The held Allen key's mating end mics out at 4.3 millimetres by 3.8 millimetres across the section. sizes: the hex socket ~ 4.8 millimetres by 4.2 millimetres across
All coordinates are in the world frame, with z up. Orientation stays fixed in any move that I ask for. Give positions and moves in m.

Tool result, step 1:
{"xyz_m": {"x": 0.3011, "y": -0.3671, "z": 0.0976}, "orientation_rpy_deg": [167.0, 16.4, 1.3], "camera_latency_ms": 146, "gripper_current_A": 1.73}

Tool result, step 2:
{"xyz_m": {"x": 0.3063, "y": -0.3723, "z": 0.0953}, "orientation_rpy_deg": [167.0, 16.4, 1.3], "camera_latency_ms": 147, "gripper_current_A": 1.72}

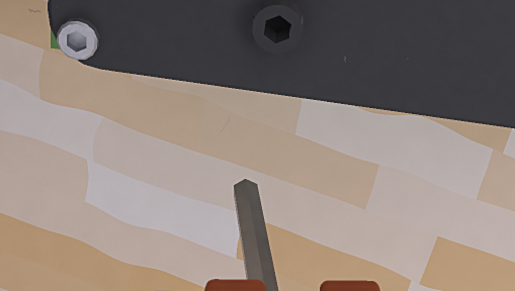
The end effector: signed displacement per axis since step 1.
{"x": 0.0052, "y": -0.0052, "z": -0.0023}
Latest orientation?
[167.0, 16.4, 1.3]
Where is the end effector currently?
{"x": 0.3063, "y": -0.3723, "z": 0.0953}
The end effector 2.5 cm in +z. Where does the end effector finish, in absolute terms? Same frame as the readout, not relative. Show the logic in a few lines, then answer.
Now at {"x": 0.3063, "y": -0.3723, "z": 0.0953}
Move by {"x": 0.0000, "y": 0.0000, "z": 0.0250}
x: 0.3063 + 0.0000 = 0.3063
y: -0.3723 + 0.0000 = -0.3723
z: 0.0953 + 0.0250 = 0.1203
=> {"x": 0.3063, "y": -0.3723, "z": 0.1203}
